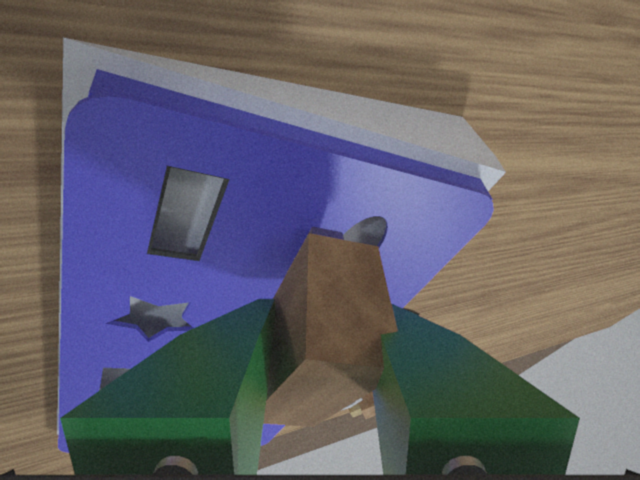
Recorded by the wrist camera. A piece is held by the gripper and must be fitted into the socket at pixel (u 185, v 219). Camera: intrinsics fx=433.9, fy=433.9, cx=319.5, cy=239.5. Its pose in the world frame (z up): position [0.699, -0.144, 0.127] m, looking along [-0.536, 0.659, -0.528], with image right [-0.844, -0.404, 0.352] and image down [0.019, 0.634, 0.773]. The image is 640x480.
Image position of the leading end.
x=312, y=253
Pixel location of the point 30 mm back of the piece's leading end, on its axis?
x=310, y=361
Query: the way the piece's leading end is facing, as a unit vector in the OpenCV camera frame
[0.00, -0.83, 0.56]
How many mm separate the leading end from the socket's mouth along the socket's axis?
4 mm
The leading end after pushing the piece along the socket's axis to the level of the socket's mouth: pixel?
x=310, y=242
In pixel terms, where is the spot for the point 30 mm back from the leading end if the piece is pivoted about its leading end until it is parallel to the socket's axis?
x=330, y=354
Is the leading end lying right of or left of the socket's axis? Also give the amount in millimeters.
right, 32 mm
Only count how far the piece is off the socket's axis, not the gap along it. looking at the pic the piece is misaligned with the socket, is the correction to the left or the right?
to the left
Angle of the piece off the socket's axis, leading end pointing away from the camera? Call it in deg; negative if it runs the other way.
-7.0
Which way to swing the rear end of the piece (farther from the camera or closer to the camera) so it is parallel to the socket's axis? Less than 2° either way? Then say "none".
closer
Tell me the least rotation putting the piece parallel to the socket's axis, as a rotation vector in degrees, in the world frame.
[9, -5, -2]
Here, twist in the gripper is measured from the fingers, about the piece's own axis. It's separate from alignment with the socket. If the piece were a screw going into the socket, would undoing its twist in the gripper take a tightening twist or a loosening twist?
It would take a loosening twist of 18.7 degrees.
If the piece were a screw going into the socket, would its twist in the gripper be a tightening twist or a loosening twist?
It would be a tightening twist of 18.7 degrees.
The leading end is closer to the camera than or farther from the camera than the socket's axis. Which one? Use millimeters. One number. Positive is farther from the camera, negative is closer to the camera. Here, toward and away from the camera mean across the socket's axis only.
+12
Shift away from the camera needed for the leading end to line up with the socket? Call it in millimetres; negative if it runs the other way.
-12
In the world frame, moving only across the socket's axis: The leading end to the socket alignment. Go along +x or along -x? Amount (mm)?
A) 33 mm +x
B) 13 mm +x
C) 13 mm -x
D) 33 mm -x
A
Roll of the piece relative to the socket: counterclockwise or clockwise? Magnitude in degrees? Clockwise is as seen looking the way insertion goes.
counterclockwise, 5.9°
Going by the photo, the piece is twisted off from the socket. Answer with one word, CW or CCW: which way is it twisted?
CCW
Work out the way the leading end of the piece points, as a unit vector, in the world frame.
[-0.31, -0.16, -0.94]
